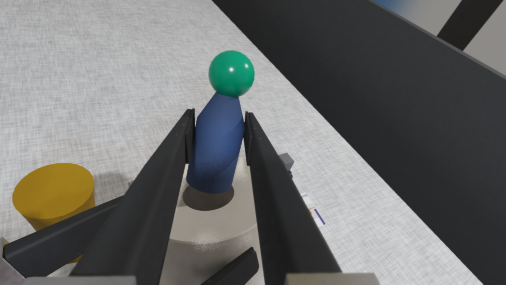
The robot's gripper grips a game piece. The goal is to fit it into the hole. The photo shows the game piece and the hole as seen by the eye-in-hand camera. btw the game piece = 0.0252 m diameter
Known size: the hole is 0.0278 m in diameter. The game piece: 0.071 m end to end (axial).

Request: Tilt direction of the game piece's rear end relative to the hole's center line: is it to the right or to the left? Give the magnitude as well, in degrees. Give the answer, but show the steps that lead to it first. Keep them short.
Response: Leading end at (208, 182)
50 mm back along its center line: (227, 93)
If it were straight, that would be at (200, 94)
The difference has a component of 27.4 px to the right
At about 2.09 px/mm, that's 27.4 / 2.09 = 13.1 mm
Its rear end leans asin(13.1 / 50) = 15° that way, so its leading end points to the left
So: 15° right
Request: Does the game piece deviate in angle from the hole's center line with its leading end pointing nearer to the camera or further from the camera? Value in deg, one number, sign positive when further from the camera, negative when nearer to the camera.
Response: -7
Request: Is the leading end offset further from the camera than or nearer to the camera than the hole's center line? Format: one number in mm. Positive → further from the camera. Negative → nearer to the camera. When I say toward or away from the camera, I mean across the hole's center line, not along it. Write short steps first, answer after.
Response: Leading end at (208, 182), hole at (208, 193)
Gap along the axis ≈ 3.6 mm
Pushed straight in, it lands at (209, 187)
Its miss has a component of 5.7 px further from the camera
Scale that way ≈ 1.12 px/mm
Offset = 5.7 / 1.12 = 5.1 mm
So: 5.1
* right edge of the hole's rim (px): (234, 190)
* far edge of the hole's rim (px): (207, 178)
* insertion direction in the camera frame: [0.00, 0.88, 0.47]
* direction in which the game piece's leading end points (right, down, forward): [-0.23, 0.92, 0.30]
